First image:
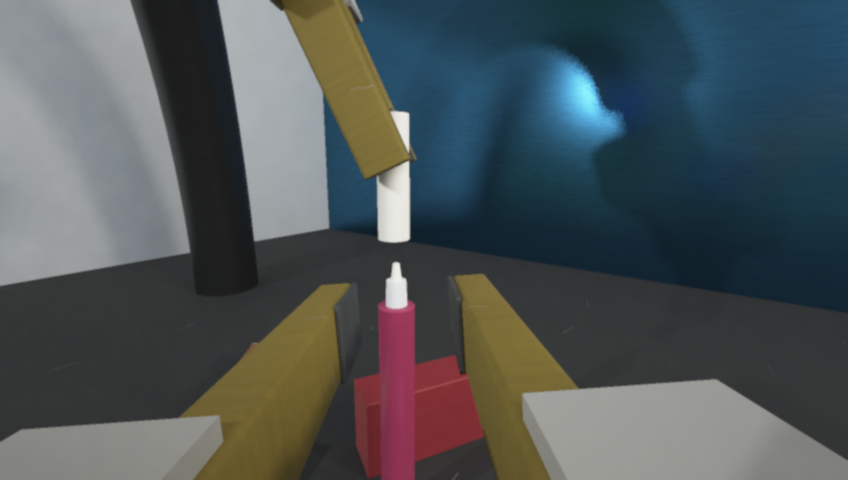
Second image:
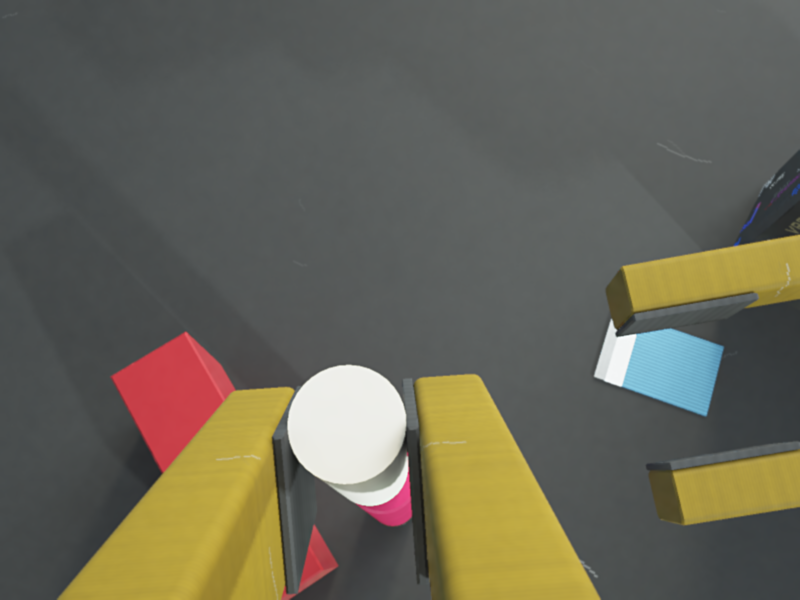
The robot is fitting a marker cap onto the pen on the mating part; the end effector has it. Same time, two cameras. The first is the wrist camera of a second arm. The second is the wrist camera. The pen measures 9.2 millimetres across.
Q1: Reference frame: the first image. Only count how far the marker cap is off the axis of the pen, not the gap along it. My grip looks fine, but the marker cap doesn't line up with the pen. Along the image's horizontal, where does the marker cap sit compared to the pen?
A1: To the left of it.
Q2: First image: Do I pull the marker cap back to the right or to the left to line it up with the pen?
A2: right
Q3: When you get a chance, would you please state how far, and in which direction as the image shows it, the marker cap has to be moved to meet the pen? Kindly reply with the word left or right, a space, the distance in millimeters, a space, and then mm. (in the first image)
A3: right 0.8 mm
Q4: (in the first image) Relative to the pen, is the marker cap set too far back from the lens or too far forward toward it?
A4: Too far back from the lens, 1.2 mm.
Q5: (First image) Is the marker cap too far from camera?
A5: Yes
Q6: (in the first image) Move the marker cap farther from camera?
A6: No
